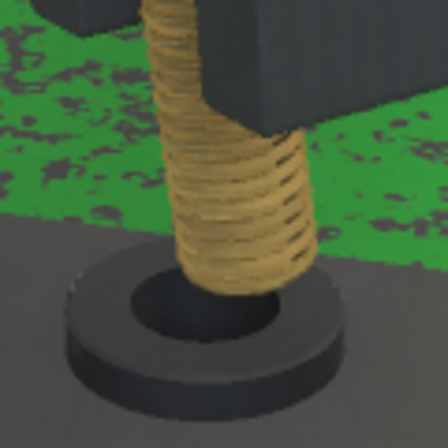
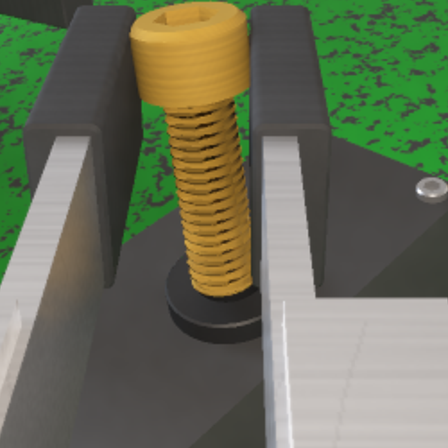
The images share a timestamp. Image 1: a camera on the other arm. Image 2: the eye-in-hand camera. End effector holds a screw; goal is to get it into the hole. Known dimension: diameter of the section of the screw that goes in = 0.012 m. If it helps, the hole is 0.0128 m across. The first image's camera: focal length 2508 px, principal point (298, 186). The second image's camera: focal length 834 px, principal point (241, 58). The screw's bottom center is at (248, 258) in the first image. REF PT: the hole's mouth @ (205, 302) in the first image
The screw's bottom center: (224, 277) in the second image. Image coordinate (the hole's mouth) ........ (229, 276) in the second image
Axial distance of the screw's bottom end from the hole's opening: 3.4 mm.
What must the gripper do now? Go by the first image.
Swing the screw's rear end 7.2° to the right and 4.3° further from the camera, pivoting on its bottom. Shift the screw 3.6 mm to the left and 1.7 mm nearer to the camera. Then guide it straight in.
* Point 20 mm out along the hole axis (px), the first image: (207, 90)
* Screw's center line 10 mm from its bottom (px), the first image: (235, 158)
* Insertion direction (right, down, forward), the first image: [-0.03, 0.88, 0.47]
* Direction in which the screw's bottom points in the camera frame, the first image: [0.10, 0.84, 0.54]
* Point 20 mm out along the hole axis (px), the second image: (214, 186)
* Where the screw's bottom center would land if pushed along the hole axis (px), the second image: (227, 292)
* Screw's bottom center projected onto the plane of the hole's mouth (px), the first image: (248, 293)
